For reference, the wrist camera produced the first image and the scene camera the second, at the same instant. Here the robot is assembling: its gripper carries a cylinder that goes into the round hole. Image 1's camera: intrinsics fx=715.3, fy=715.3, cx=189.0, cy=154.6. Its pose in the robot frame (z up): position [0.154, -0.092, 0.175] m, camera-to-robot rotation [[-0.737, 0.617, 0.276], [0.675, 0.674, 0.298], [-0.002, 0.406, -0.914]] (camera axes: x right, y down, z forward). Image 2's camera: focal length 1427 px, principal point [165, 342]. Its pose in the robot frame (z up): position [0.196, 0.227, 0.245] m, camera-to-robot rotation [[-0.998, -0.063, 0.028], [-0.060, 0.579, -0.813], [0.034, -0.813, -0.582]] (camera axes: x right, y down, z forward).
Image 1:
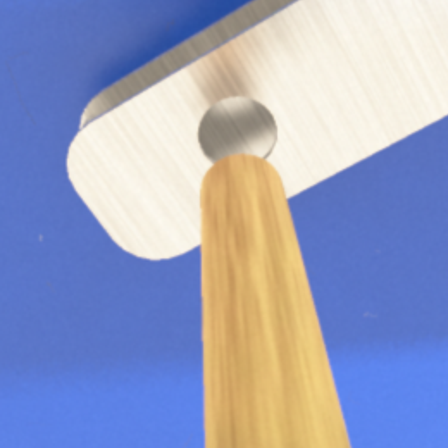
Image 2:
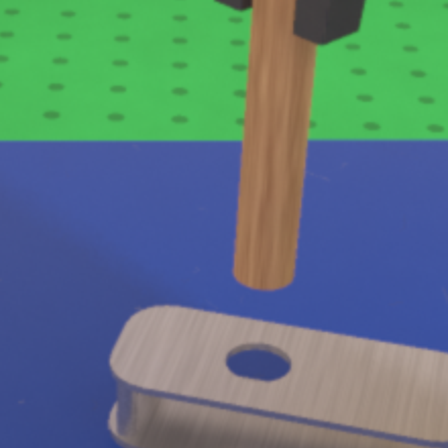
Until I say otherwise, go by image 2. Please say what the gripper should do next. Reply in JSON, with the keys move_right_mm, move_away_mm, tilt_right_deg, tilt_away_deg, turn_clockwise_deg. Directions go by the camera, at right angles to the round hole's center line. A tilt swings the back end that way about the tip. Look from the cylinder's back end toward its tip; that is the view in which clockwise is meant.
{"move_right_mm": 0.6, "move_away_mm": -0.5, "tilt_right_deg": 0, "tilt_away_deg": 0, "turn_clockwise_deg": 0}
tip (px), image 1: [241, 191]
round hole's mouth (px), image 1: [237, 134]
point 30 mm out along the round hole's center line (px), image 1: [248, 206]
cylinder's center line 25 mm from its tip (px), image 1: [253, 276]
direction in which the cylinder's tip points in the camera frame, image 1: [0.00, -0.41, 0.91]
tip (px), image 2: [263, 273]
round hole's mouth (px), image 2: [258, 362]
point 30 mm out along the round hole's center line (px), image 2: [268, 254]
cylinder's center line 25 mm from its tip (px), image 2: [272, 176]
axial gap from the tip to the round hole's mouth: 25 mm
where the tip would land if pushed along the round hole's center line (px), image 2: [255, 360]
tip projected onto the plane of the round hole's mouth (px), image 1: [233, 135]
